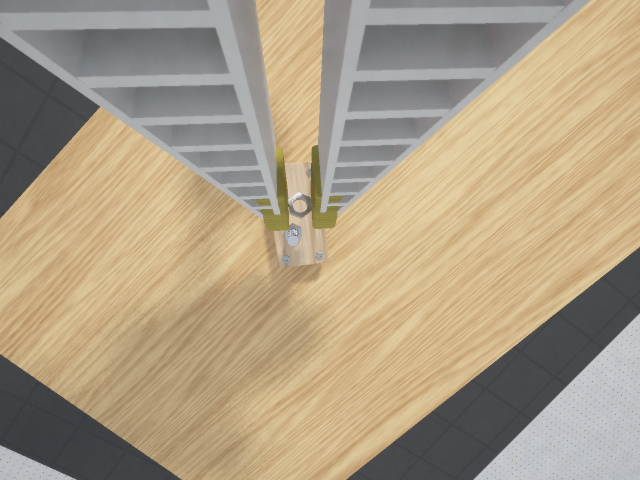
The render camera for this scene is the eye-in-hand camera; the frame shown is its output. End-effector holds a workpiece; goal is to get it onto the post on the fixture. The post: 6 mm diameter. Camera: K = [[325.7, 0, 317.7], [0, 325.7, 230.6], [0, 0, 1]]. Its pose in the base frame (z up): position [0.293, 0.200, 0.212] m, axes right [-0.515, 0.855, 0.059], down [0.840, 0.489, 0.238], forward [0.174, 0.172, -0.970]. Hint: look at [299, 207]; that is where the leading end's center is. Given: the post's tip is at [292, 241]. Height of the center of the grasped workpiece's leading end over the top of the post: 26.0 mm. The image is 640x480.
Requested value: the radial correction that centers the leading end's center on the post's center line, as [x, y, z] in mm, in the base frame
[21.6, 8.5, 0.0]
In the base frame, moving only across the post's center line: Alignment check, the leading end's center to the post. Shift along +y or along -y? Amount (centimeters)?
0.85 cm +y
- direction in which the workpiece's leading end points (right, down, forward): [-0.11, 0.11, 0.99]
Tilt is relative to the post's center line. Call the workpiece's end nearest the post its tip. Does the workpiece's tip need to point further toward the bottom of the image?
No
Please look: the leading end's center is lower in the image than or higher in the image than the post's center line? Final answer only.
higher
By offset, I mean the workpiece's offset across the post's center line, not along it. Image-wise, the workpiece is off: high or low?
High
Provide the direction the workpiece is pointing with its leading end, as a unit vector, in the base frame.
[0.32, 0.13, -0.94]
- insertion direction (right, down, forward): [-0.06, -0.24, 0.97]
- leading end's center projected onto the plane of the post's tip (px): [299, 198]
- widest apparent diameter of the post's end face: 11 px
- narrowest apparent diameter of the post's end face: 10 px
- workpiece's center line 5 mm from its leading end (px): [300, 204]
